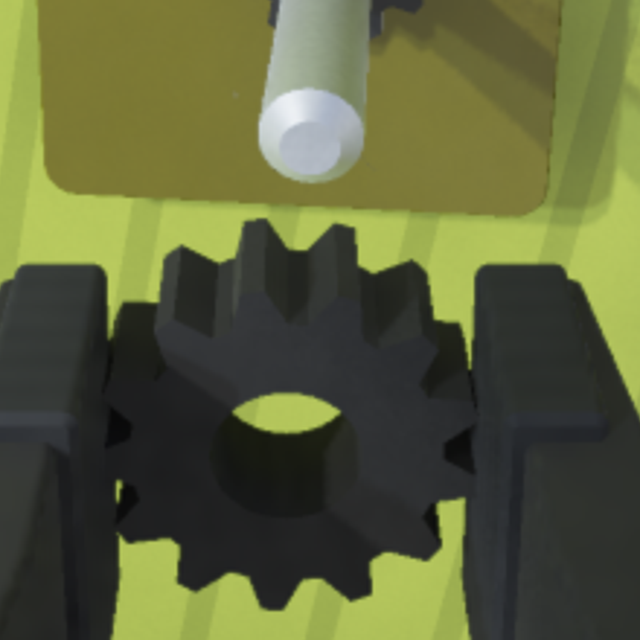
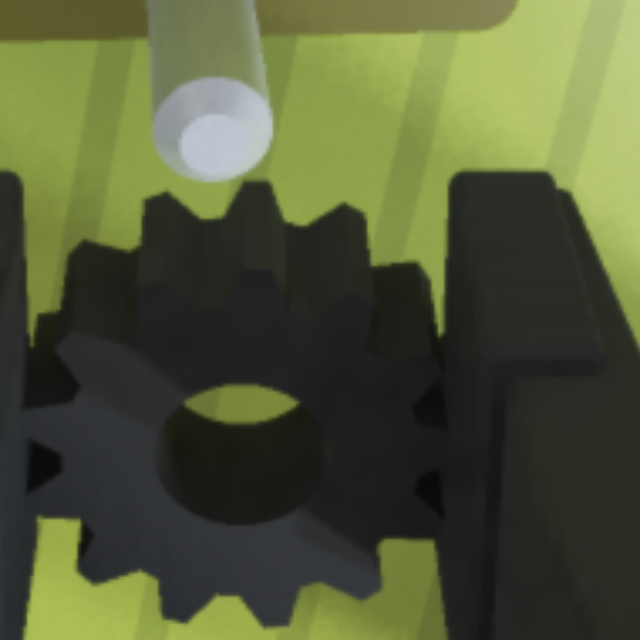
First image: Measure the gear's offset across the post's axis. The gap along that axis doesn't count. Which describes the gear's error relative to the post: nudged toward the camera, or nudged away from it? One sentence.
It's nudged away from the camera.

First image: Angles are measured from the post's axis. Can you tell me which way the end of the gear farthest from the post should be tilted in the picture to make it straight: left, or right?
Left

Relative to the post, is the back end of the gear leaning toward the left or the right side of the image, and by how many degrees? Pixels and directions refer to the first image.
Toward the right side, 4 degrees

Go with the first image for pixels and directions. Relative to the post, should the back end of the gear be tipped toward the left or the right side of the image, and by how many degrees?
Toward the left side, 4 degrees
